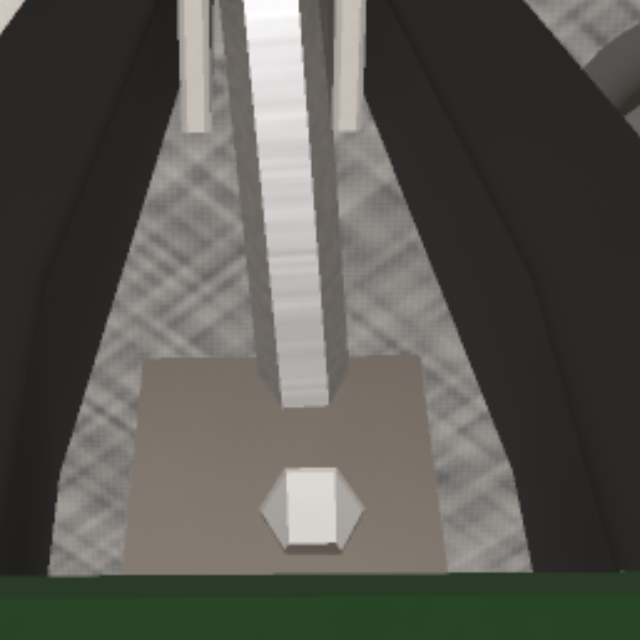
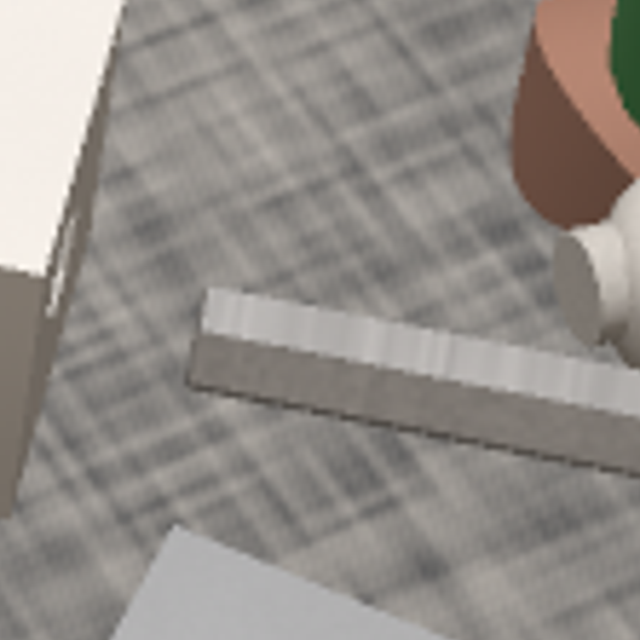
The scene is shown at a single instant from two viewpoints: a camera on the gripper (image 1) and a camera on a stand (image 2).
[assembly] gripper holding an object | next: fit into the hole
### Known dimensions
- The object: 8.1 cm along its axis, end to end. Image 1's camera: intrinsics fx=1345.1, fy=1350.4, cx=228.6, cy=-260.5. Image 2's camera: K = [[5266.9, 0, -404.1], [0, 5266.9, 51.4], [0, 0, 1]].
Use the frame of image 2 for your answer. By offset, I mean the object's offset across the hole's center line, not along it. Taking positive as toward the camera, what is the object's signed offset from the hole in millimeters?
-5.3 mm
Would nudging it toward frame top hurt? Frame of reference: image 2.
No
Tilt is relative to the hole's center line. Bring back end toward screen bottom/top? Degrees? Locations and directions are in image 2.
Toward screen bottom, 2°
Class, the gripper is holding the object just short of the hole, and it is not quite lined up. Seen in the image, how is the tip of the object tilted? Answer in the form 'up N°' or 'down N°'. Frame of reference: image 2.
down 2°
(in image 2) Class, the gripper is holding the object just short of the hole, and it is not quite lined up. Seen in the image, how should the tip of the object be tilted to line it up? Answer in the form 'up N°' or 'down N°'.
up 2°
